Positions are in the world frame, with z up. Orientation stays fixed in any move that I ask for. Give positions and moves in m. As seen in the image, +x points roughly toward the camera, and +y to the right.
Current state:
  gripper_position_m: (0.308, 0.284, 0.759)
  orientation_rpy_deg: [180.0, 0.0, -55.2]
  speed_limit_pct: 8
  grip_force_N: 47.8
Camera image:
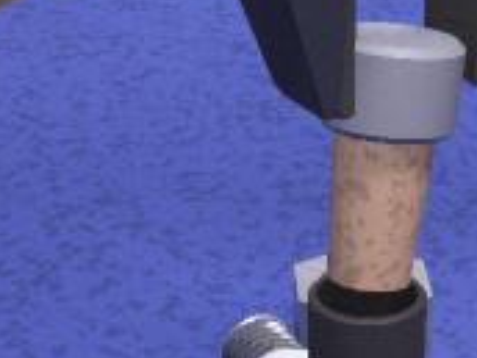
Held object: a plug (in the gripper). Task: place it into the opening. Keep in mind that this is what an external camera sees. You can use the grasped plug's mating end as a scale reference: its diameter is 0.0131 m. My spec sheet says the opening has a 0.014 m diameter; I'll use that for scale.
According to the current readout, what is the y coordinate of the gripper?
0.284 m
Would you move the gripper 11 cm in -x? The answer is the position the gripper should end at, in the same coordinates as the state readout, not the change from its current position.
(0.198, 0.284, 0.759)
